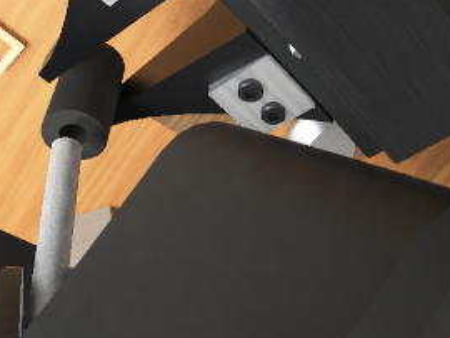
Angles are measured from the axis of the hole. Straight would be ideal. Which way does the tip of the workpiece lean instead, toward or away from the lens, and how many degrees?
Toward the lens, 4°
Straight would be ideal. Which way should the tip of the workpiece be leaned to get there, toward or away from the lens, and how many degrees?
Away from the lens, 4°
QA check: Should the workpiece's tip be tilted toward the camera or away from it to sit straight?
The tip should be tilted 4° away from the camera.
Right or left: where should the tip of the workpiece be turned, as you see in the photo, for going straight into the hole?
right
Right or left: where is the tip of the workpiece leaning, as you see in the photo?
left
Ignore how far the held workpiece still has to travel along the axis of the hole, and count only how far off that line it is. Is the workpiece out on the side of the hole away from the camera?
No
